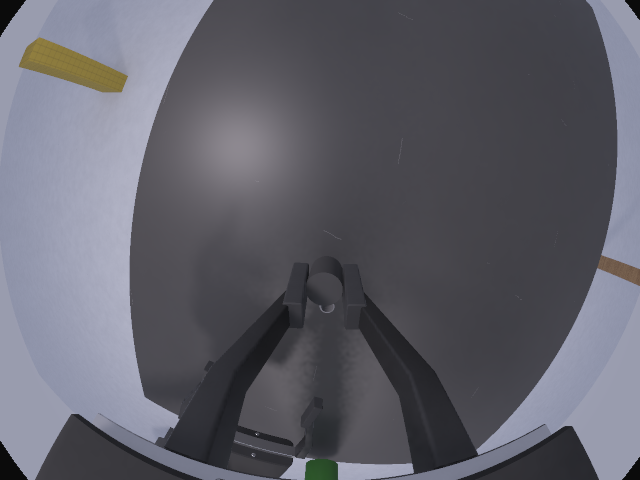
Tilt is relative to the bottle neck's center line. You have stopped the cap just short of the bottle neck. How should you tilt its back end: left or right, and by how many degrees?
Right, 3°
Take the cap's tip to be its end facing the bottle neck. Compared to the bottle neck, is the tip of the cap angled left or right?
Right.
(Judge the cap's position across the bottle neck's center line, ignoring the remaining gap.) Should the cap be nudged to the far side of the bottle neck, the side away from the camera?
Yes
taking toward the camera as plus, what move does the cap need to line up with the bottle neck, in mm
-42.8 mm
